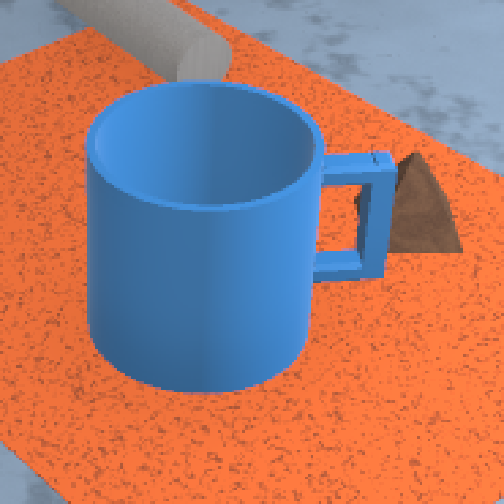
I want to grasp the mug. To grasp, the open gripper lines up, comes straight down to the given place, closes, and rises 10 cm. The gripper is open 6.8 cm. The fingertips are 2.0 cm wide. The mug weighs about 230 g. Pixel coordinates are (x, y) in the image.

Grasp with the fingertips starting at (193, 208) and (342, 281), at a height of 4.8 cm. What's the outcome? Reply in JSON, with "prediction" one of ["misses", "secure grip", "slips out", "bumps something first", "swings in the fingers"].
{"prediction": "secure grip"}
